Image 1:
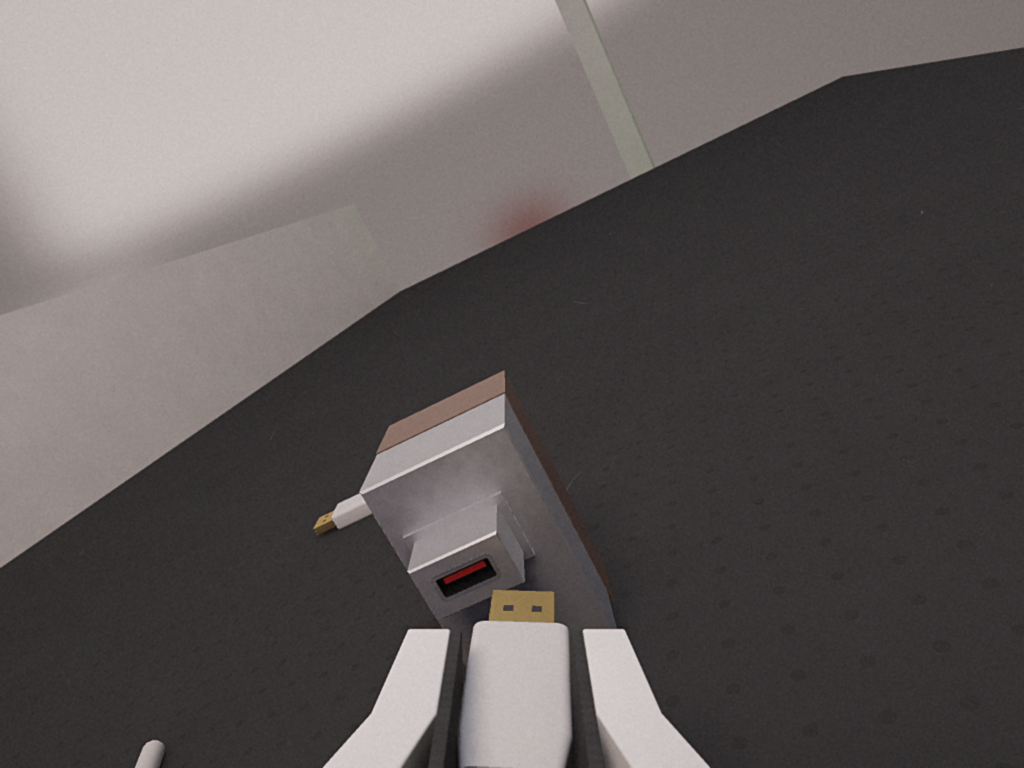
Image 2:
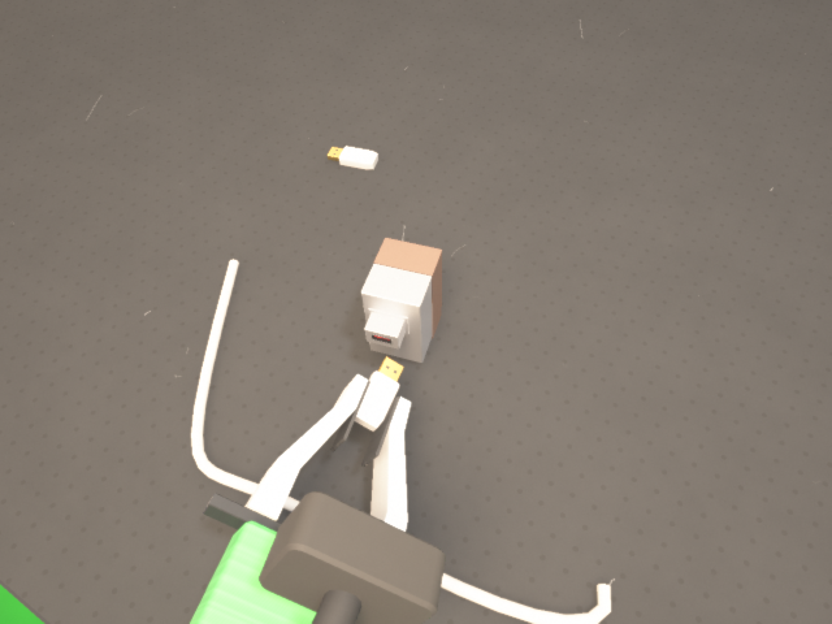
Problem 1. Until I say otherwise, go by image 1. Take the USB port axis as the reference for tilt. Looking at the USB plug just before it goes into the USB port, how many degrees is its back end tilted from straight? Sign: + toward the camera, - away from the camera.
-2.2°

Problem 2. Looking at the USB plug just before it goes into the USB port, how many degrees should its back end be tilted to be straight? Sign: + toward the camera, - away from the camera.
+2.2°

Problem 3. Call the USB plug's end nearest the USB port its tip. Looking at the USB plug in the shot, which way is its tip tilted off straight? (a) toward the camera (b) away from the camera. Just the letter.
a

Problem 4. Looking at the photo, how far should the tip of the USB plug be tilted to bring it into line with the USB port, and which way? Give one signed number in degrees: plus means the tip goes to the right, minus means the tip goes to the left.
-3.9°

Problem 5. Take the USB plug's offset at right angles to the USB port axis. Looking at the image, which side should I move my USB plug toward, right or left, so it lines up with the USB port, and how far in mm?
Left, 11.7 mm

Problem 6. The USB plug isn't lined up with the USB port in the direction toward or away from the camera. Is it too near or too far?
Too near

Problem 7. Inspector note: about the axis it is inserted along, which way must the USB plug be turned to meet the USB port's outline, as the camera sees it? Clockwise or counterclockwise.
counterclockwise

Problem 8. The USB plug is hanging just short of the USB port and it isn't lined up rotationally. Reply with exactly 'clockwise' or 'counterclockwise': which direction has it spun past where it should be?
clockwise

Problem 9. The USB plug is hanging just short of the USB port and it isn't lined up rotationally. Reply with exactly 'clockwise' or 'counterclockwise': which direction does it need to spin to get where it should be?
counterclockwise
